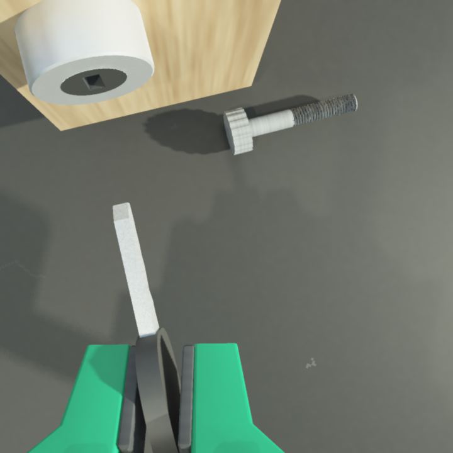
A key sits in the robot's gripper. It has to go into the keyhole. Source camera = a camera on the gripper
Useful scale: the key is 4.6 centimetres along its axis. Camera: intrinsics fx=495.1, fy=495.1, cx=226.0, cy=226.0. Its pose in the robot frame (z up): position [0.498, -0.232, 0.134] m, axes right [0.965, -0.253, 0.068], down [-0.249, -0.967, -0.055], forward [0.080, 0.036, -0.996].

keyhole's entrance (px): (94, 82)
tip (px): (121, 204)
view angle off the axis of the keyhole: 69°
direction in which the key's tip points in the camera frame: [-0.23, -0.97, 0.05]
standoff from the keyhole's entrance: 24 mm
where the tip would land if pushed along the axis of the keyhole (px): (88, 74)
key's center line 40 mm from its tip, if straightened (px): (177, 424)
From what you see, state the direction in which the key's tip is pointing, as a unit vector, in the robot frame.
[0.02, 1.00, -0.01]
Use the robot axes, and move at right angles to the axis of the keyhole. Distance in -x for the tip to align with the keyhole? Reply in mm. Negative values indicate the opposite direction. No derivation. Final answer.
0
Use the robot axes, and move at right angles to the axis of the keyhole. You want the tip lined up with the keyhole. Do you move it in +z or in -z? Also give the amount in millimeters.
-z, 4 mm
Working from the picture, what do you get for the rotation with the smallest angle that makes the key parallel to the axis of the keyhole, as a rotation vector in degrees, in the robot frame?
[1, 0, 1]
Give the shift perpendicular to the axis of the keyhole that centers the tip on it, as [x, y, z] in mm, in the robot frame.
[0.3, 0.0, -4.2]
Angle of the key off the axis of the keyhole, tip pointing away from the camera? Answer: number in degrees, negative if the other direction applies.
1
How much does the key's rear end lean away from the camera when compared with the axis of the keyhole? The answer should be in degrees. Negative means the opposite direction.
-1
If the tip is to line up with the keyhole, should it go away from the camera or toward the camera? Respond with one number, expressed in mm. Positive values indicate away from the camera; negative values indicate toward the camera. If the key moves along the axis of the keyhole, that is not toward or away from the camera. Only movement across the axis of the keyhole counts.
4
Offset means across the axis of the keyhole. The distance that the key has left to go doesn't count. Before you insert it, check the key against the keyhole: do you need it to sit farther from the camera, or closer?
Farther
